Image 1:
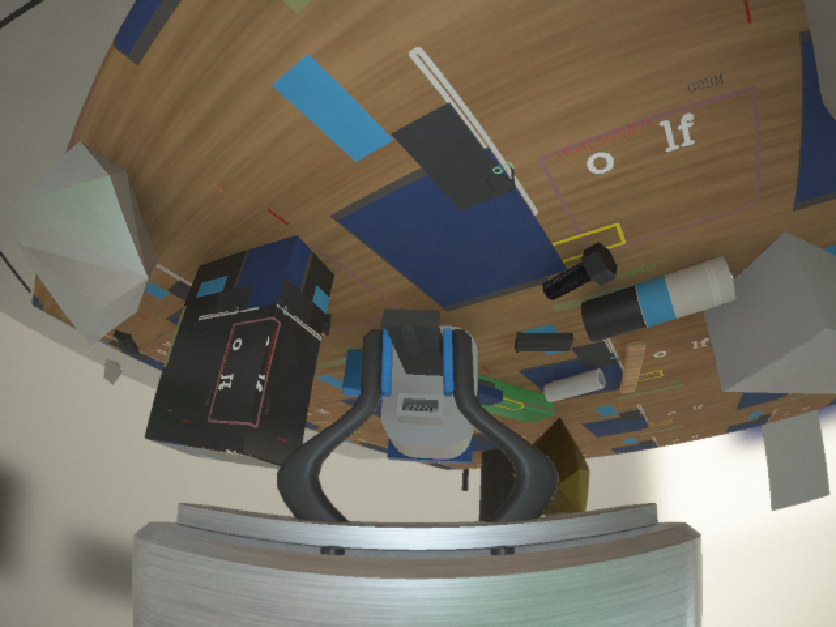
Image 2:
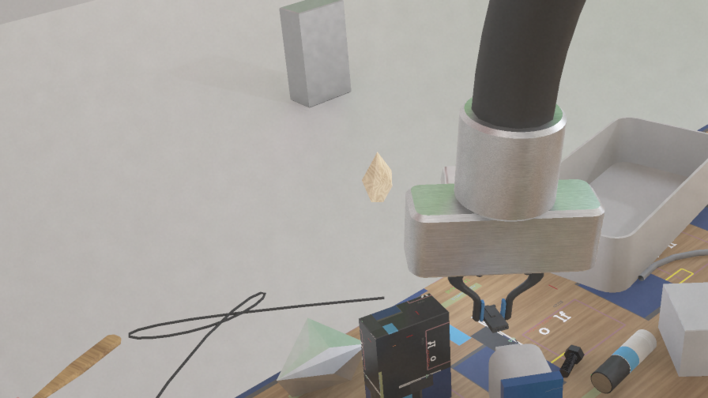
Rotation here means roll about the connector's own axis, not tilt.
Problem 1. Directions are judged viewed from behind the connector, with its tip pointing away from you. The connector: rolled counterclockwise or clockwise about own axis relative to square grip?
Clockwise
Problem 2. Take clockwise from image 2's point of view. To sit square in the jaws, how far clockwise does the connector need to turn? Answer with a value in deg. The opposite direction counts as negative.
8
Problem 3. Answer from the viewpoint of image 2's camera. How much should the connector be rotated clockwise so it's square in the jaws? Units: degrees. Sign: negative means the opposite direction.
8
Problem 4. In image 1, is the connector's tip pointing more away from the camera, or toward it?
Away
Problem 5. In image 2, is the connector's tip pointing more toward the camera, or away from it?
Toward
